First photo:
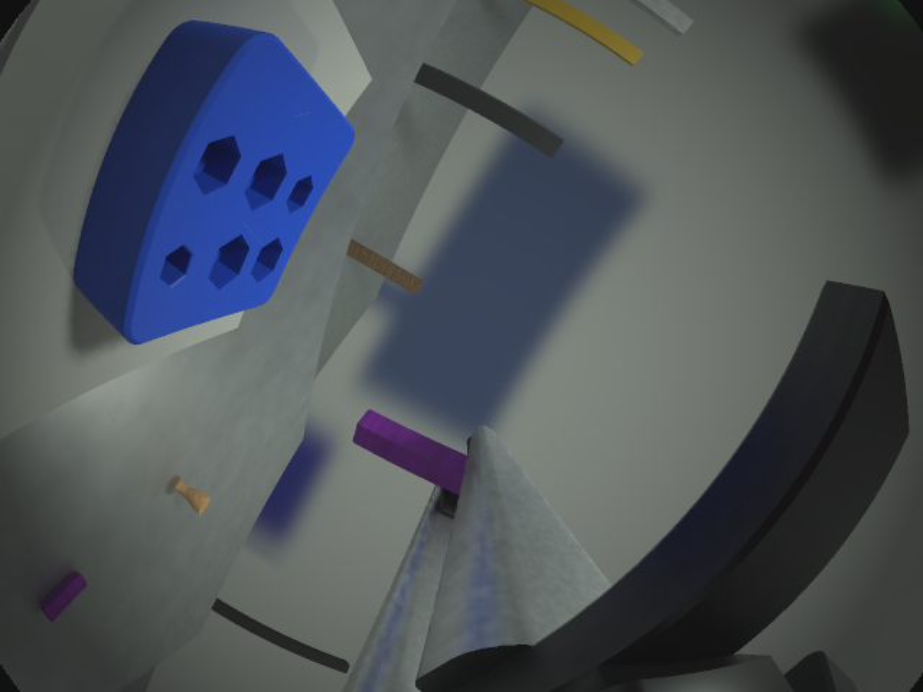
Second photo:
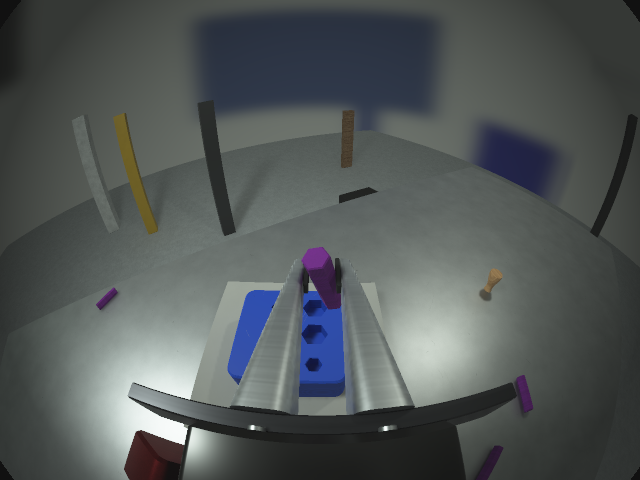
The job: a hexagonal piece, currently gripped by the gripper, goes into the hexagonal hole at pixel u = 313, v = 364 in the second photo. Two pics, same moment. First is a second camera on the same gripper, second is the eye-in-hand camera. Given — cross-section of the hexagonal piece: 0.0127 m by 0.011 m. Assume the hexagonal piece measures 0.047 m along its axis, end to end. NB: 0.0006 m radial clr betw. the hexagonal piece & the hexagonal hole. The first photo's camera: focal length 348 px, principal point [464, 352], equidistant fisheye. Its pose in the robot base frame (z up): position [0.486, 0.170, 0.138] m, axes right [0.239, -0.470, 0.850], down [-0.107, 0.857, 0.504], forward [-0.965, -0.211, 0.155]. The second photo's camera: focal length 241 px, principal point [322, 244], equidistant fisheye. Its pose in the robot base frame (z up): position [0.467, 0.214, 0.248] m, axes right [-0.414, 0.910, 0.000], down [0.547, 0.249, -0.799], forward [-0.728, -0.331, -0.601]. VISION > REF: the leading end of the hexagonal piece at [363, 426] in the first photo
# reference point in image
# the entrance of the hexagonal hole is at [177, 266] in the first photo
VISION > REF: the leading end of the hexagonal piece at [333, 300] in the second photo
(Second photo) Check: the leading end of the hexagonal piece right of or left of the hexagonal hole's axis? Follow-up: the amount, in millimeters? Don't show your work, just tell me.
right, 13 mm
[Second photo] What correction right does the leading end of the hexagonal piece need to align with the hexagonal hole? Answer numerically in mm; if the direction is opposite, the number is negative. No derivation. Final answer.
-13
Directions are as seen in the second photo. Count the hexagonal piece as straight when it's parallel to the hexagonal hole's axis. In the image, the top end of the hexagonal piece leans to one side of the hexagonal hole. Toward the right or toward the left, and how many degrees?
Toward the left, 12°
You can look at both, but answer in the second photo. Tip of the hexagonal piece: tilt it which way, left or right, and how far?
12° to the left
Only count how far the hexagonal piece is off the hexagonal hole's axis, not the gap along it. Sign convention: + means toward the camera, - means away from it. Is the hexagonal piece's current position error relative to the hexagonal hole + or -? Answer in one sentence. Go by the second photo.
The error is -.
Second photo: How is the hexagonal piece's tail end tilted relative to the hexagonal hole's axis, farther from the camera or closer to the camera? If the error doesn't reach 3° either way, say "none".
closer
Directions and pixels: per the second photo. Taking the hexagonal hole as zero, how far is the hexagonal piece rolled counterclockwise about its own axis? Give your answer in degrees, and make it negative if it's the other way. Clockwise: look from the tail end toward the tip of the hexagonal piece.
0
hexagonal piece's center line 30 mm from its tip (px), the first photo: [454, 471]
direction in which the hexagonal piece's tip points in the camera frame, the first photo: [-0.91, -0.38, 0.17]
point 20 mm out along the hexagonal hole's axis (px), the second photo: [313, 353]
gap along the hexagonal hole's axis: 77 mm
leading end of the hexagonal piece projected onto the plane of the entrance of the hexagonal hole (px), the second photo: [330, 358]
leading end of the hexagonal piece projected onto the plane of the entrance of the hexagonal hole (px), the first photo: [177, 302]
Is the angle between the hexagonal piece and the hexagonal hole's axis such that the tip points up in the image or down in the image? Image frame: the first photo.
down
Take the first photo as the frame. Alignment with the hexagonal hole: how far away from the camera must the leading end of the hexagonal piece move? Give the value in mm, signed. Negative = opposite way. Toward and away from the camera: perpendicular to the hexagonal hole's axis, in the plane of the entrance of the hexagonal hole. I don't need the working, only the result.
-11
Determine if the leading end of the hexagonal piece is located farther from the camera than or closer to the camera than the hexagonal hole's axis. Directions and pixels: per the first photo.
farther
